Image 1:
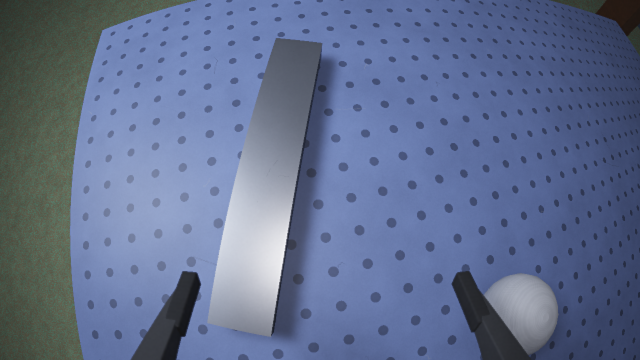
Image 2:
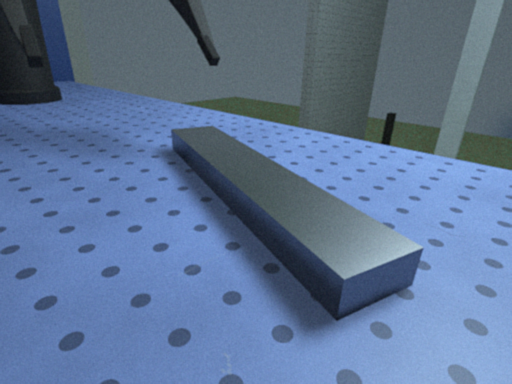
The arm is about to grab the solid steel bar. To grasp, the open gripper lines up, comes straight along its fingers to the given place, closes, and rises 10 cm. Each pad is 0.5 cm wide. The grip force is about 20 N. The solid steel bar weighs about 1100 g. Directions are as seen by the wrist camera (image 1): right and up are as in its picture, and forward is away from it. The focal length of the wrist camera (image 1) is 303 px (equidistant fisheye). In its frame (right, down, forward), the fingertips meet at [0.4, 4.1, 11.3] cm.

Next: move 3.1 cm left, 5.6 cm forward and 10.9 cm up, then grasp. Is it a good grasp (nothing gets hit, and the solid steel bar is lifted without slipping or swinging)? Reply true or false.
false

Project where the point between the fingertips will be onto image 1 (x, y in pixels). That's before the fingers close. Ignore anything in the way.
[274, 63]

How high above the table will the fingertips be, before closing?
5.3 cm

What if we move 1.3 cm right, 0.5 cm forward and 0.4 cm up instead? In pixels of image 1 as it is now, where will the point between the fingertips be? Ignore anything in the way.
[362, 270]

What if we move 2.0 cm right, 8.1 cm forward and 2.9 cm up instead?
[357, 197]

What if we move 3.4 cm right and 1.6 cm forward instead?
[405, 269]

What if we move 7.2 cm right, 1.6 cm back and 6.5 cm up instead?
[517, 116]

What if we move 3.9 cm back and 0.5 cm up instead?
[335, 314]

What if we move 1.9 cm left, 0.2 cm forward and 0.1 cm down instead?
[283, 284]

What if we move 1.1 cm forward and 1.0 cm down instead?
[329, 297]

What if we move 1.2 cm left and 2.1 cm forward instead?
[303, 268]
